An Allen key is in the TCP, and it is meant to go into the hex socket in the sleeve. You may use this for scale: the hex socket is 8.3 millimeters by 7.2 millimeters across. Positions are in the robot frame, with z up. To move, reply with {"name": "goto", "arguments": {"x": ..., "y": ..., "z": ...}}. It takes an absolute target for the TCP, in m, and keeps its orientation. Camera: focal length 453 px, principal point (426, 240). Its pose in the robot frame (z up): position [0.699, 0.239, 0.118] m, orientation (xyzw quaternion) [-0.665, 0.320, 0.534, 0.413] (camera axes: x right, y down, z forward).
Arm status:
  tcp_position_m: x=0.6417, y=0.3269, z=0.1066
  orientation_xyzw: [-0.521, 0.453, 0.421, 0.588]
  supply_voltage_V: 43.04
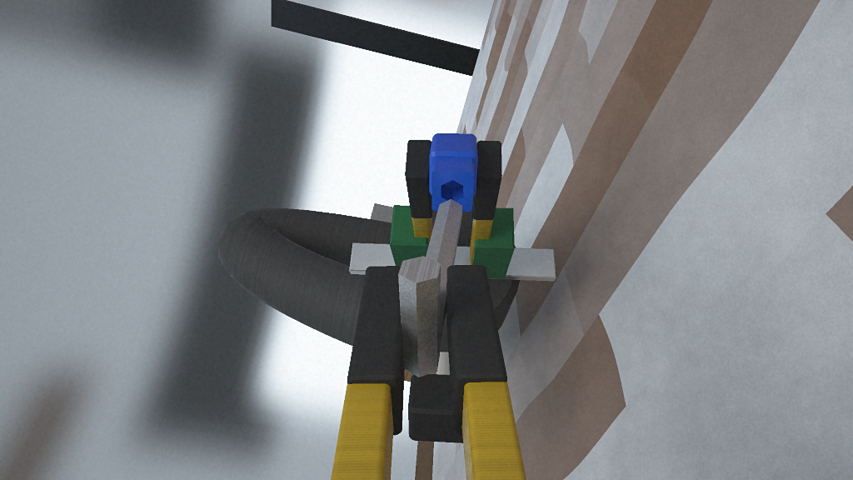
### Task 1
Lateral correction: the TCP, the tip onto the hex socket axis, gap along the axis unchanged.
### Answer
{"name": "goto", "arguments": {"x": 0.6437, "y": 0.3266, "z": 0.1068}}
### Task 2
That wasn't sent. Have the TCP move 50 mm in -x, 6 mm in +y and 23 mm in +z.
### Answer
{"name": "goto", "arguments": {"x": 0.5917, "y": 0.3329, "z": 0.1296}}
